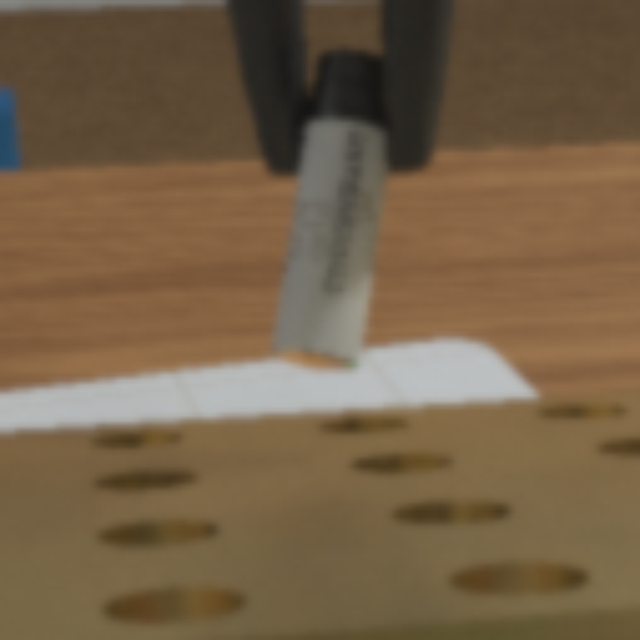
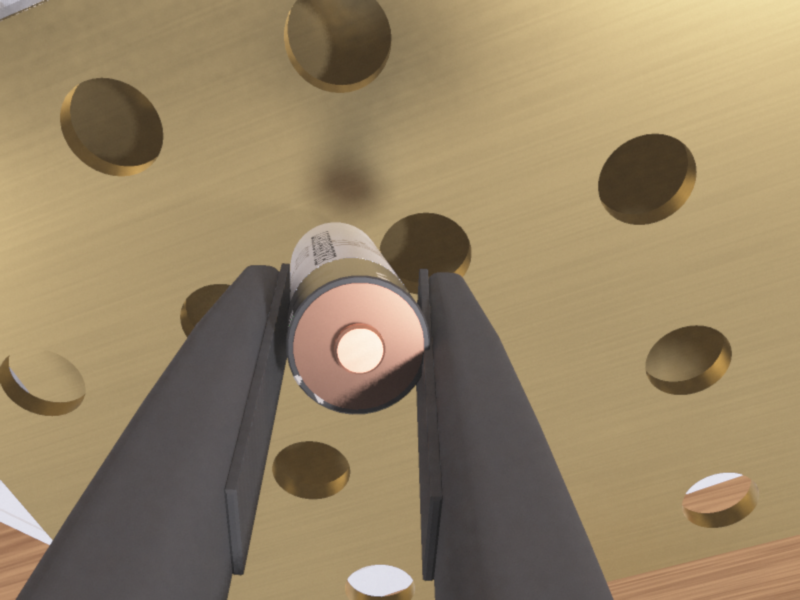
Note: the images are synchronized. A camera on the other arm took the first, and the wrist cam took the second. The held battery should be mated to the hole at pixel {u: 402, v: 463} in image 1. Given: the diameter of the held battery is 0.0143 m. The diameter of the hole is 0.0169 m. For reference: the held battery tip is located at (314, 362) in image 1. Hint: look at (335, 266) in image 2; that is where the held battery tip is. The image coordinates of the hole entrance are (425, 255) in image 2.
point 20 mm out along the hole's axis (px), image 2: (429, 312)
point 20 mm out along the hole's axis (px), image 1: (397, 337)
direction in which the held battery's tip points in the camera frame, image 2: [-0.13, -0.20, 0.97]
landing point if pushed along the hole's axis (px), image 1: (319, 456)
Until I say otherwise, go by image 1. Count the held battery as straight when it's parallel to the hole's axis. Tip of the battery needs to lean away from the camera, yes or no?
Yes
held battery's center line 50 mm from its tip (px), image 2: (359, 347)
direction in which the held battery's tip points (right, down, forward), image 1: [-0.15, 0.99, -0.06]
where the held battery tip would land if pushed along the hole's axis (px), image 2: (341, 225)
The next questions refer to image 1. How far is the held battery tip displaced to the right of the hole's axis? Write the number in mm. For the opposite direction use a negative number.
-13.4
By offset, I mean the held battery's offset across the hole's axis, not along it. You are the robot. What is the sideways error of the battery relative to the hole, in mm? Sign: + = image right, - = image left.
-13.4 mm
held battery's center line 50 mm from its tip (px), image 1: (360, 63)
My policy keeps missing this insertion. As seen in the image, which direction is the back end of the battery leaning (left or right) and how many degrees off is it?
Right, 11 degrees
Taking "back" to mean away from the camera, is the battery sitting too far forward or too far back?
too far back
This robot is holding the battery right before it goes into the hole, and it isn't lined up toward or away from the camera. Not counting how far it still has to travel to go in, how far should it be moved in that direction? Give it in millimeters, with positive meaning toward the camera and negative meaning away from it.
+9.1 mm
